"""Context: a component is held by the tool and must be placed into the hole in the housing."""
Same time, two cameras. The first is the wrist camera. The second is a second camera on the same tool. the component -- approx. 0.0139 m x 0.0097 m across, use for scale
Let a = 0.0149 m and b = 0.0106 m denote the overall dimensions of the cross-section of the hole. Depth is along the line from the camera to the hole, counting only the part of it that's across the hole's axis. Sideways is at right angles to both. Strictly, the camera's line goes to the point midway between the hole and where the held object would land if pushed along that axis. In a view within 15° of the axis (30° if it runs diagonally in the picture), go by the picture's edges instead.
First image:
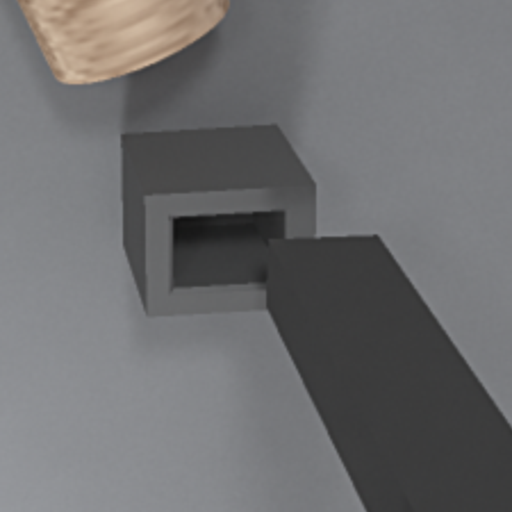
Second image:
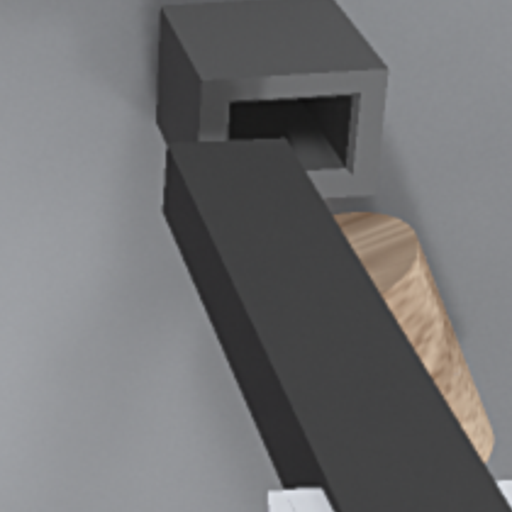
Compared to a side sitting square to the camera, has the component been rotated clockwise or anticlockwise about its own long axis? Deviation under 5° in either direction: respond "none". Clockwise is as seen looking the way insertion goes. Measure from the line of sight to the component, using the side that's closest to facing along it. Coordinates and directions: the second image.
clockwise
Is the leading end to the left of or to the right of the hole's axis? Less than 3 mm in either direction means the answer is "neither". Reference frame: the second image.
left
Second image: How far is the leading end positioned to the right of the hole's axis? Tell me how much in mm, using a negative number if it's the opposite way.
-9
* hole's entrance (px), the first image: [230, 252]
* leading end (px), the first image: [321, 270]
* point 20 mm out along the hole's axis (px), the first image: [272, 340]
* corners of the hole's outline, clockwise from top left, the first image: [173, 219], [287, 212], [286, 284], [174, 291]
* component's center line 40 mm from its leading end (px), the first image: [447, 486]
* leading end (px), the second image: [223, 175]
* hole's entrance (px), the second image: [290, 138]
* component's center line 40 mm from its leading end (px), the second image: [357, 433]
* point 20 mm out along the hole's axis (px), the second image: [355, 243]
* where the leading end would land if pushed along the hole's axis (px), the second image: [207, 145]
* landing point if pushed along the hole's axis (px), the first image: [306, 246]
